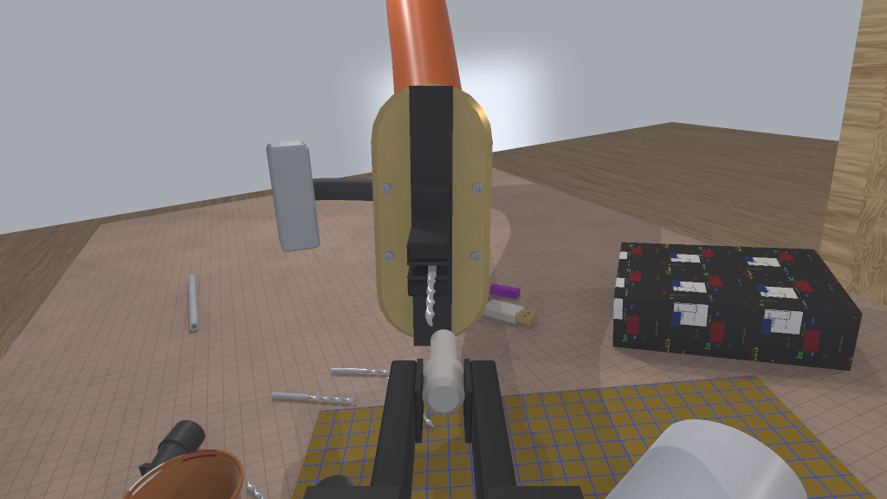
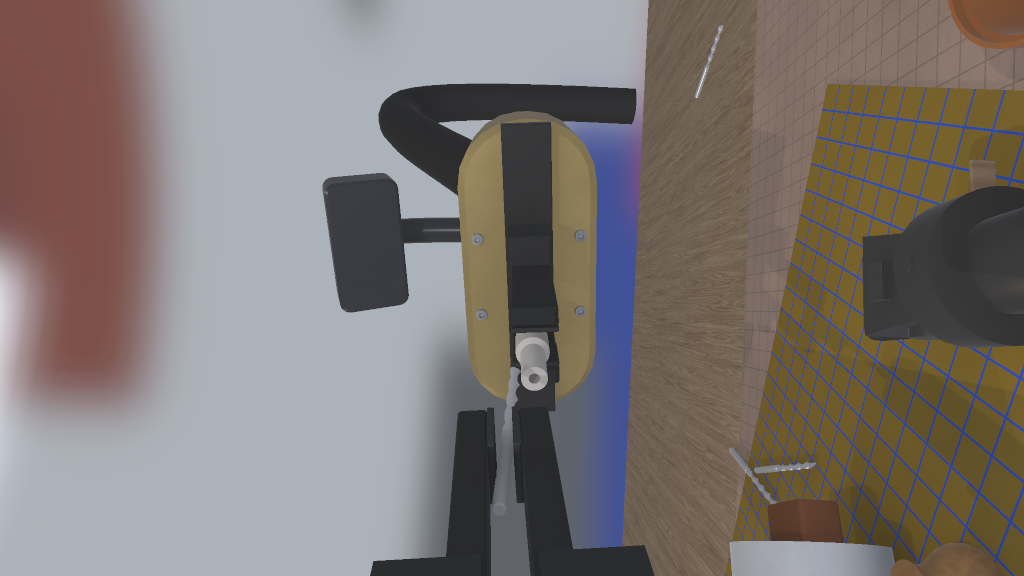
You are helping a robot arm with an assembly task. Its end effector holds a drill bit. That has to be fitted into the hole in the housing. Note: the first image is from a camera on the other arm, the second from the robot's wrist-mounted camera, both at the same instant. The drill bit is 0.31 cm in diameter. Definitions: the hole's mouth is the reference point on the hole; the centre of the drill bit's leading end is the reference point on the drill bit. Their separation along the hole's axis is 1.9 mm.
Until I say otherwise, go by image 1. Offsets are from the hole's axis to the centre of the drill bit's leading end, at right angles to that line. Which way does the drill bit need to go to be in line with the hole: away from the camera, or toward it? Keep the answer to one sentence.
It needs to go away from the camera.
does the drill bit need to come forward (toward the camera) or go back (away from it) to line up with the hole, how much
back, 5.2 mm
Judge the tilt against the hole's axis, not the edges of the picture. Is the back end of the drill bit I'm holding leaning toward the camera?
Yes.
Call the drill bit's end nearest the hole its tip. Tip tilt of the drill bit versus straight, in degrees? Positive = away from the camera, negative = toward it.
+3°
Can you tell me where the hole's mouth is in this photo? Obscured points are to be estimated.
(443, 340)
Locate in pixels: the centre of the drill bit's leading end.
(429, 322)
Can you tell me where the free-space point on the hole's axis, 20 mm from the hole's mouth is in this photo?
(443, 311)
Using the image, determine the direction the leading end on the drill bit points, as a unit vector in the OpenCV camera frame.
[0.00, 0.39, -0.92]
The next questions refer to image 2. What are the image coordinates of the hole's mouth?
(534, 378)
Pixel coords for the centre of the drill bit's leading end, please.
(515, 369)
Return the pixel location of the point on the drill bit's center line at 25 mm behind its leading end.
(510, 417)
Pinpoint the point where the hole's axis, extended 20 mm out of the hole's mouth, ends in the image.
(537, 416)
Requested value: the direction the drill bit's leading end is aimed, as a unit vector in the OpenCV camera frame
[0.06, -0.34, 0.94]
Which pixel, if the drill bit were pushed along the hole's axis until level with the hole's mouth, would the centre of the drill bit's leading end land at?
(515, 366)
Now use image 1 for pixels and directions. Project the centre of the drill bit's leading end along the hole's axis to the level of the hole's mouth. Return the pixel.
(429, 325)
